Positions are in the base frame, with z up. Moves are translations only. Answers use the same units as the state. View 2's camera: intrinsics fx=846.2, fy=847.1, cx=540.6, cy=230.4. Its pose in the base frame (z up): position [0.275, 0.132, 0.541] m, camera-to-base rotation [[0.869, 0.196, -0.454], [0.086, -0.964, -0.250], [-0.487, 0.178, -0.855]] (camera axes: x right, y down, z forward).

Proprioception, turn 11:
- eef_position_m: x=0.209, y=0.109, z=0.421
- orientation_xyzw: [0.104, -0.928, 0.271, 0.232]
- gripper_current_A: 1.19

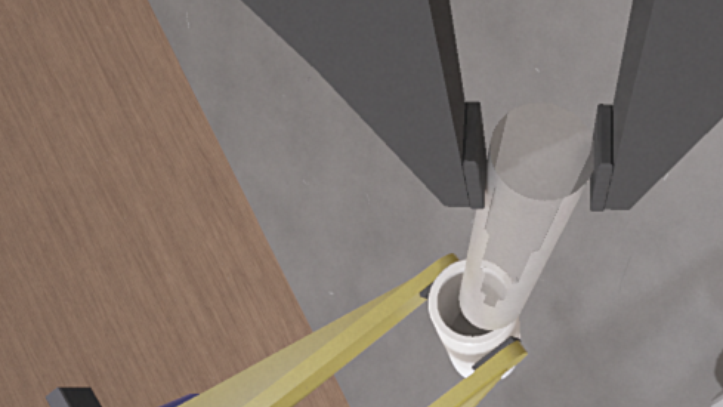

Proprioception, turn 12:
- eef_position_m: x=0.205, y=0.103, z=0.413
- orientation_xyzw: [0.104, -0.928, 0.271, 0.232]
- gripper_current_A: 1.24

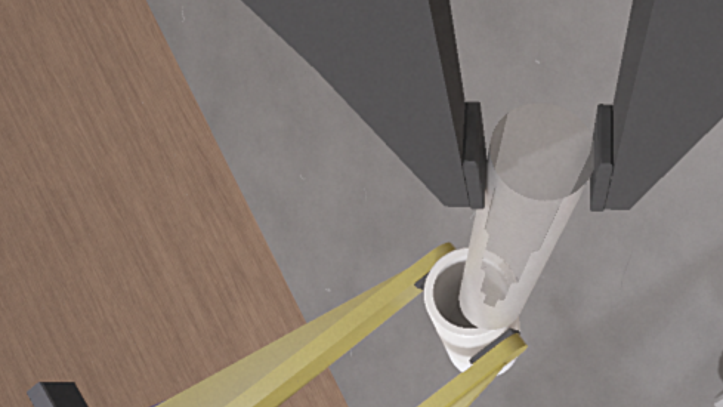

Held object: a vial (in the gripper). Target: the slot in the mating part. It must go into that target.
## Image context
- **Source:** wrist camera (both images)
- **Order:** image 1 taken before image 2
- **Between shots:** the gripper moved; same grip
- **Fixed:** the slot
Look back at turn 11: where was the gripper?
x=0.209, y=0.109, z=0.421

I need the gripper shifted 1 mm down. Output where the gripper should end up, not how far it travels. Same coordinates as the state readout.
x=0.205, y=0.103, z=0.412

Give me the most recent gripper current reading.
1.24 A
